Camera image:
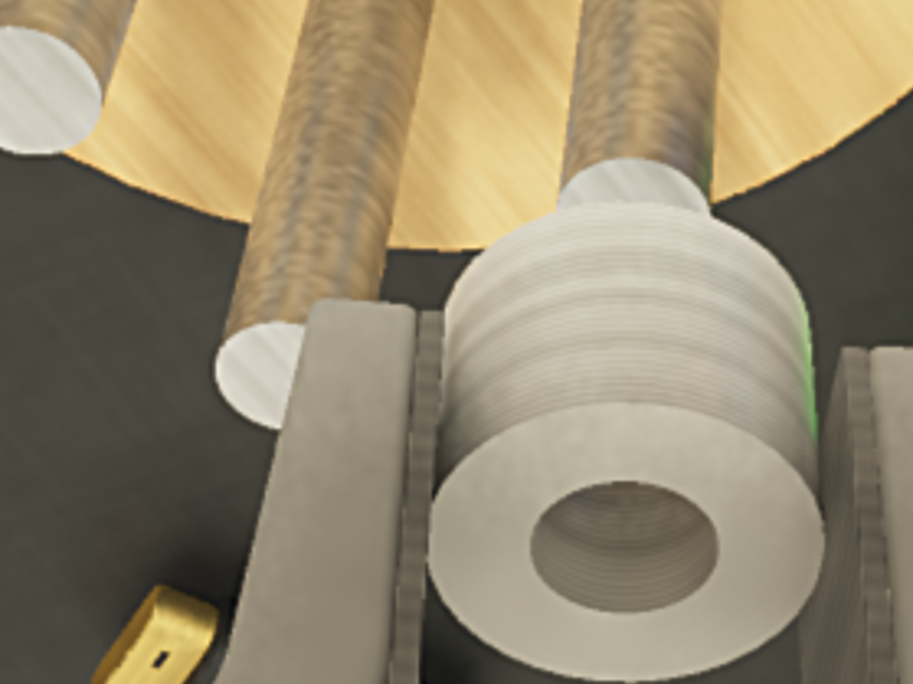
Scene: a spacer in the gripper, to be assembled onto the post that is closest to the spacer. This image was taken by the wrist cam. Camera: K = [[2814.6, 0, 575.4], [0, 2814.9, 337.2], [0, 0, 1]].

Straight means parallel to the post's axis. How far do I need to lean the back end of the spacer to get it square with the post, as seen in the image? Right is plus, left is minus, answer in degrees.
-3°

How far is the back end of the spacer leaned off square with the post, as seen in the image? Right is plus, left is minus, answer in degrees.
3°

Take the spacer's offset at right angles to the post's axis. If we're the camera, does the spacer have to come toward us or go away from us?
away from us

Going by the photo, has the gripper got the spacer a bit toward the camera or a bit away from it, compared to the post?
A bit toward the camera, 4.5 mm.

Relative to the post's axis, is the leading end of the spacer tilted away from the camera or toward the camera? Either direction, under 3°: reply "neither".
neither

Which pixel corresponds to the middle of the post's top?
x=632, y=219

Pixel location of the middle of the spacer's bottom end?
x=625, y=342

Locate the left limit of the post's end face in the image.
x=555, y=212

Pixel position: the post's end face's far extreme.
x=627, y=278

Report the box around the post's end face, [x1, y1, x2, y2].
[555, 158, 709, 278]

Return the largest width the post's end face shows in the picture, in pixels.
155 px

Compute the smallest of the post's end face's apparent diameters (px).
120 px

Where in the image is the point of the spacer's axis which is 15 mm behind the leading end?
x=624, y=508

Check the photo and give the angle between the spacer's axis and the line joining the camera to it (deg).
42°

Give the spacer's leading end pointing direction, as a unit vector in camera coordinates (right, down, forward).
[0.01, -0.67, 0.75]

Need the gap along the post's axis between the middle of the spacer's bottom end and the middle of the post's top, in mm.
18.0 mm

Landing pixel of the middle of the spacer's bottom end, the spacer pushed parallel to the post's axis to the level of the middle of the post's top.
x=640, y=170
